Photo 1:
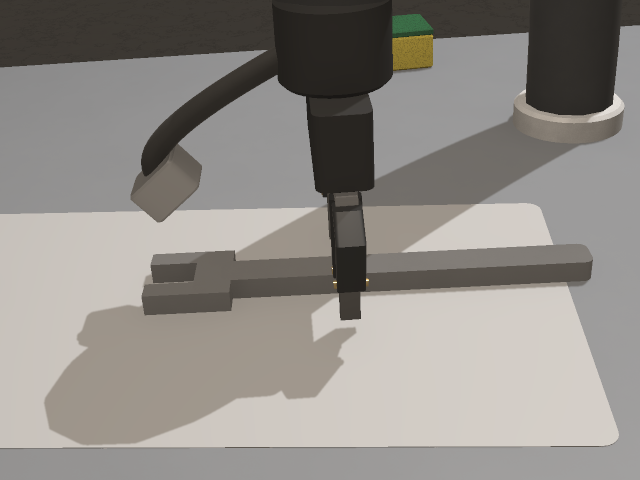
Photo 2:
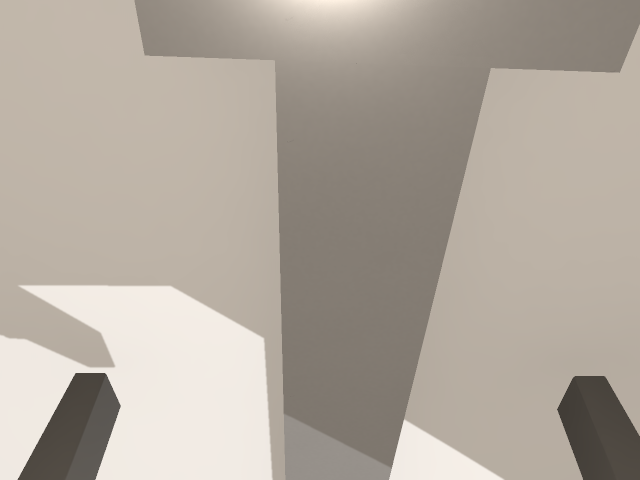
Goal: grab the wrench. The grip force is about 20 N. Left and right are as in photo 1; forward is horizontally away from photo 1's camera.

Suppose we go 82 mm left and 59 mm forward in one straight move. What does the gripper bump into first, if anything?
The wrench
